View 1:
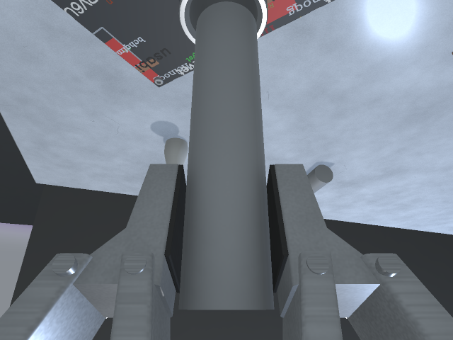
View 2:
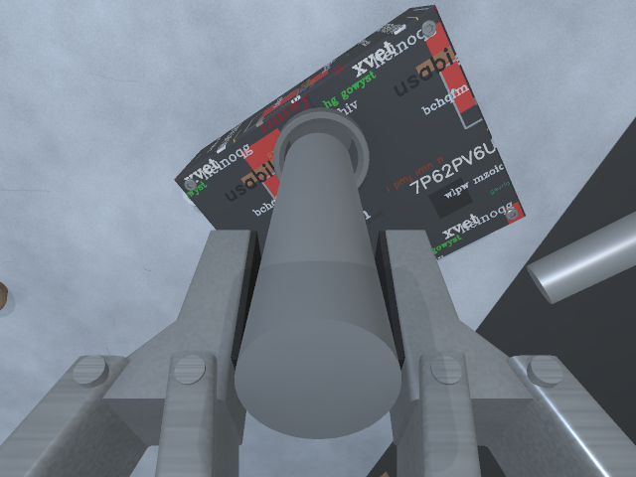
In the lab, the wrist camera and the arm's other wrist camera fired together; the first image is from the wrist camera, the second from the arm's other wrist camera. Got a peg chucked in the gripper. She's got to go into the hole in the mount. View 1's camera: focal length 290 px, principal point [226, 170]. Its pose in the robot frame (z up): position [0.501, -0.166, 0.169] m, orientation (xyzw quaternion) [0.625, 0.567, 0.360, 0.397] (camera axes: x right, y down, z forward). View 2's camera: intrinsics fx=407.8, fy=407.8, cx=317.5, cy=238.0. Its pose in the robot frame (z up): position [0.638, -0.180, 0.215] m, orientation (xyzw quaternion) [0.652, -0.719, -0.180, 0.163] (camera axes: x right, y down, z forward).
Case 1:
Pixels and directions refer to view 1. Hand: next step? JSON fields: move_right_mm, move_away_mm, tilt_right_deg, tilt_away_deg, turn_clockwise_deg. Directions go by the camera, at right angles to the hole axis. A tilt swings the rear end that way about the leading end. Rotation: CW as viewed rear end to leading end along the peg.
{"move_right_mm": -1.3, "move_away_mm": -0.1, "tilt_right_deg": 0, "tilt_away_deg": 0, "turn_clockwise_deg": 0}
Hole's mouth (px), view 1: [223, 19]
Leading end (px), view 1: [226, 29]
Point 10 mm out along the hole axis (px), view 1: [223, 35]
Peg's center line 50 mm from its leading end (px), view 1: [226, 128]
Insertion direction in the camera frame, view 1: [0.00, -0.91, 0.42]
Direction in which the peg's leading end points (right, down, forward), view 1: [0.00, -0.91, 0.42]
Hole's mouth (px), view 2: [321, 161]
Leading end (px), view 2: [317, 166]
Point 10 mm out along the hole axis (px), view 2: [321, 169]
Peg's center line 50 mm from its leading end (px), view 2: [317, 221]
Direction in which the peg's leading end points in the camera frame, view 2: [0.00, -0.47, 0.88]
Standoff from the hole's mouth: 6.2 mm
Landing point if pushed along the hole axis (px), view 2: [317, 161]
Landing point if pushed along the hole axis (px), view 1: [226, 19]
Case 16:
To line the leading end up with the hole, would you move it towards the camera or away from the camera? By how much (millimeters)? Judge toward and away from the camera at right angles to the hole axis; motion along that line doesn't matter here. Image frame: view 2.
Away, 0.1 mm
